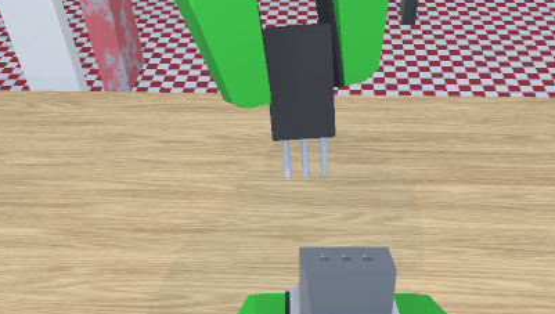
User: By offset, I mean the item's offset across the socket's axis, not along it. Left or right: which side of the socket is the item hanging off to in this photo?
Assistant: left

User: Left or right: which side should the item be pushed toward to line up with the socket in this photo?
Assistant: right

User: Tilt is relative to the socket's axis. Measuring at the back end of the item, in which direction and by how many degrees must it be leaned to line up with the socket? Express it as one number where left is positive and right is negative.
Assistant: -4.6°

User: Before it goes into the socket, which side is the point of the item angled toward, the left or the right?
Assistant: It's angled toward the right.

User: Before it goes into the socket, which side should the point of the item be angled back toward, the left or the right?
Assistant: It should be angled back toward the left.

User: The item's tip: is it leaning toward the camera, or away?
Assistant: toward

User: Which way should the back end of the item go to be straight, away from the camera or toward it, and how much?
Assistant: Toward the camera, 2.6 degrees.

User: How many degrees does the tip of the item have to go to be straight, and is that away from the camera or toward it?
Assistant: 2.6°, away from the camera

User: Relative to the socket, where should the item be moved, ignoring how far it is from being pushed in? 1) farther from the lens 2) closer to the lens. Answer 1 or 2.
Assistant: 2

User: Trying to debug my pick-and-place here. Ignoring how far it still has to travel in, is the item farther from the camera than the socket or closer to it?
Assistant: Farther
